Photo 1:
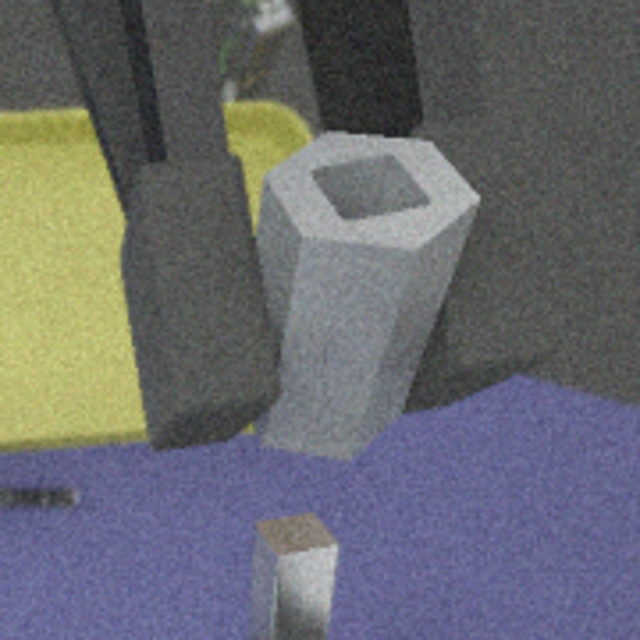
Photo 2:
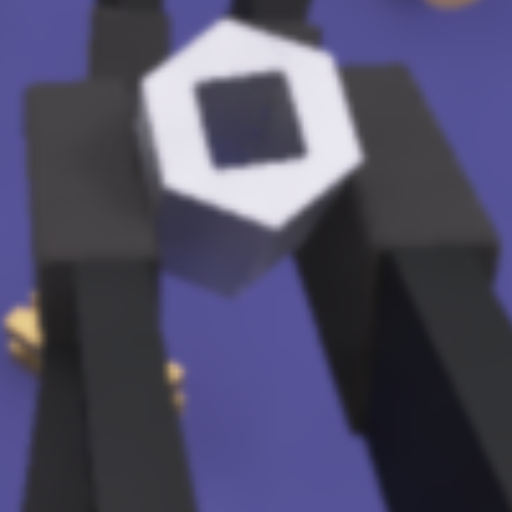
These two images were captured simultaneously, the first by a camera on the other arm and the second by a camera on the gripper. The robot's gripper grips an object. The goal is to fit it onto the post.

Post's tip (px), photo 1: [296, 533]
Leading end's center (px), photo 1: [315, 403]
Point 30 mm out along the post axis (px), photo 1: [326, 216]
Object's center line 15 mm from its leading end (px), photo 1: [348, 272]
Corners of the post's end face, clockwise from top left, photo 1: [253, 521], [313, 512], [340, 545], [277, 556]
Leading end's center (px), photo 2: [211, 211]
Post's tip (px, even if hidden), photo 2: [217, 158]
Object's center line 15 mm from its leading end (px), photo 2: [235, 154]
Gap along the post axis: 12.1 mm
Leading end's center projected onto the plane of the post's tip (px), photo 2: [198, 197]
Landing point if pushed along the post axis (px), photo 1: [304, 512]
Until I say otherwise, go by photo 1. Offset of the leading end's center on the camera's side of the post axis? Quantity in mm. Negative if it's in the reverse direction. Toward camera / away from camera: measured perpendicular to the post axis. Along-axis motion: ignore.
-4.1
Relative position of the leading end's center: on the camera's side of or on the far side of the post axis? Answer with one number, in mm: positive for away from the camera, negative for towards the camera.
4.1
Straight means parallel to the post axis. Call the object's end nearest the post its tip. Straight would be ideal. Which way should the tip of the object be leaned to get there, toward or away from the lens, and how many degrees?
Toward the lens, 21.2°
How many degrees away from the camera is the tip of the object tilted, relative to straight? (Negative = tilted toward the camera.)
21.2°
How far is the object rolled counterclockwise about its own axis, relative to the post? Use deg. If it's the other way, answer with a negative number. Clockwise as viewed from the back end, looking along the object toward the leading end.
1.2
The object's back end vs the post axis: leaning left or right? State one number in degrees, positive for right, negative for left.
5.5
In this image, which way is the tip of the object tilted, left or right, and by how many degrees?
Left, 5.5 degrees
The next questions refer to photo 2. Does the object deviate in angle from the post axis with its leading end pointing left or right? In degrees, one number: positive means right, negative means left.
-1.3
